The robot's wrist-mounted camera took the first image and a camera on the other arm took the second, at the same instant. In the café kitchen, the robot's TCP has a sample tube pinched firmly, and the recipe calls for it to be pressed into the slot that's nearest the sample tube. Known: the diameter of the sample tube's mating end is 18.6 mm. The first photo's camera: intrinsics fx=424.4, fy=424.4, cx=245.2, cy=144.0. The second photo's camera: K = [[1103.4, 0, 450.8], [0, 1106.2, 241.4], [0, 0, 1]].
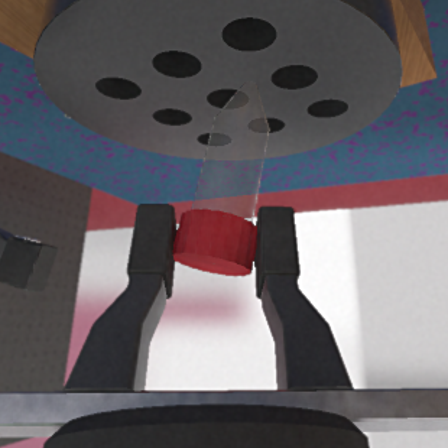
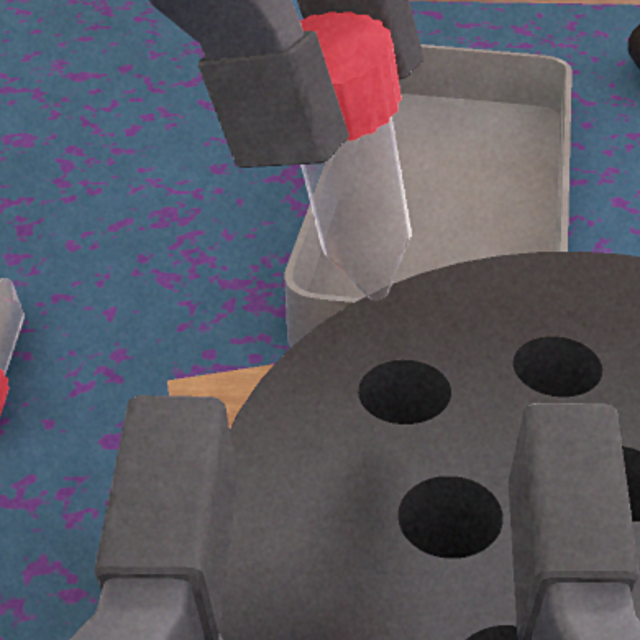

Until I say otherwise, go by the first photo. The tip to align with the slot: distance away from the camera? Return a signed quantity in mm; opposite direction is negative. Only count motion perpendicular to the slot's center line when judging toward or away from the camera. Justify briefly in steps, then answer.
The first photo: tip at [250, 85], slot at [249, 35]
The second photo: tip at [377, 292], slot at [404, 391]
Let g be the gap along the axis, d the offset away from the first photo's camera, and s the offset to the right in the first photo
s ≈ 0.4 mm
In the first photo it looks 16.7 mm out along the axis: 0.8 g + 0.6 d = 16.7
In the second photo it looks -6.5 mm across the axis (right is positive): 0.95 d + 0.3 s = -6.5
Solving: g = 26.1 mm, d = -7.0 mm
Final answer: 7.0
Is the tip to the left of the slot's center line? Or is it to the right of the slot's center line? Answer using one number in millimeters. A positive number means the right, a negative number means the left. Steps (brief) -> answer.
Tip at [250, 85], slot at [249, 35]
Gap along the axis ≈ 26.1 mm
Pushed straight in, it lands at [250, 24]
Its miss has a component of 1.1 px to the right
Scale that way ≈ 2.64 px/mm
Offset = 1.1 / 2.64 = 0.4 mm
Final answer: 0.4
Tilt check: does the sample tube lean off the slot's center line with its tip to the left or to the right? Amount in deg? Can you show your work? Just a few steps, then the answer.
Tip at [250, 85]
50 mm back along its center line: [220, 222]
If it were straight, that would be at [250, 229]
The difference has a component of 29.9 px to the left
At about 3.35 px/mm, that's 29.9 / 3.35 = 8.9 mm
Its tail end leans asin(8.9 / 50) = 10° that way, so its tip points to the right
Final answer: 10° right
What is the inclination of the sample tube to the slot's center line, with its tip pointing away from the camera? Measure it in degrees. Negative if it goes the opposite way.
6
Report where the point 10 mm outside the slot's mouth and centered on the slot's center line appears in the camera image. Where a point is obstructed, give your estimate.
[249, 57]
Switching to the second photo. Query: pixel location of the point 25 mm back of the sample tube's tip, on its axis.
[359, 206]
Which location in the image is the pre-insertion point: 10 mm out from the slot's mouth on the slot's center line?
[405, 357]
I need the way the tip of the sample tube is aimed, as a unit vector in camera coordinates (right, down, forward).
[0.10, 0.72, 0.69]
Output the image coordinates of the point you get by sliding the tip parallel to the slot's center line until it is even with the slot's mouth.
[376, 382]
